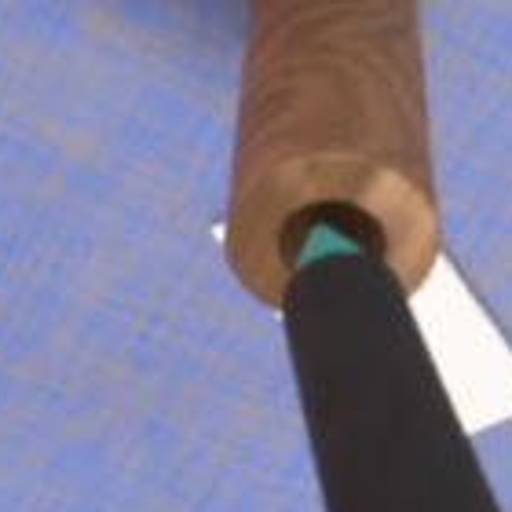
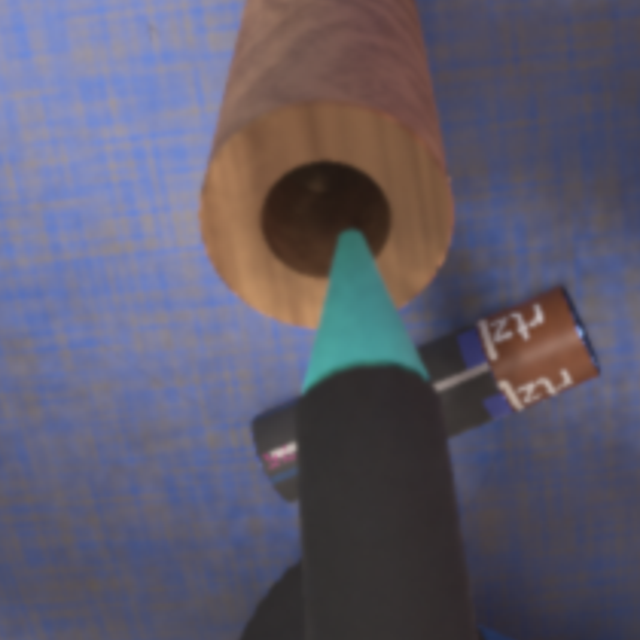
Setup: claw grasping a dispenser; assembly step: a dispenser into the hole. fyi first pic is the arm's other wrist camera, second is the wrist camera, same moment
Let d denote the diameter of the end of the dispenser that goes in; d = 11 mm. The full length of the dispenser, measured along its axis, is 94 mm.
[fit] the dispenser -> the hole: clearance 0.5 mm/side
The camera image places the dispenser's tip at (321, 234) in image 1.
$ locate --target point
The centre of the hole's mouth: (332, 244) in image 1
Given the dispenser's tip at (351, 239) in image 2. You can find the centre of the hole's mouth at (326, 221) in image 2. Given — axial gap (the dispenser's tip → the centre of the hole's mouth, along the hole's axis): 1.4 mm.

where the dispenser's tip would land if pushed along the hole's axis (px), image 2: (350, 232)
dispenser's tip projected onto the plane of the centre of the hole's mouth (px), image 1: (321, 227)
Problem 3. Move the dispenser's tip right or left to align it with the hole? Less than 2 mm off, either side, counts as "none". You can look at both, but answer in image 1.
none
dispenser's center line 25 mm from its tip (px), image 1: (349, 325)
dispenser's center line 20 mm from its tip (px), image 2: (368, 408)
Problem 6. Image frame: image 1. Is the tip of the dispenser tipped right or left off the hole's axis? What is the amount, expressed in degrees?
6 deg left
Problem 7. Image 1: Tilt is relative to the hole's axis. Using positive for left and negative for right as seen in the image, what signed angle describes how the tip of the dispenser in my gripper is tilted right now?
6°
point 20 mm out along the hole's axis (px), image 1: (331, 361)
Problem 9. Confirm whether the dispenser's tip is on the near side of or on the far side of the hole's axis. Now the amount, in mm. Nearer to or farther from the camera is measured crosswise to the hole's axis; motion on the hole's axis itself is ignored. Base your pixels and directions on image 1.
2.3 mm to the near side
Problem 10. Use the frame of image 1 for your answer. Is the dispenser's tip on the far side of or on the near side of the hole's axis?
near side
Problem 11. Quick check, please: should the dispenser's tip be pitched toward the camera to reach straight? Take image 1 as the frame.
Yes
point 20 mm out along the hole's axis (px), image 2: (324, 332)
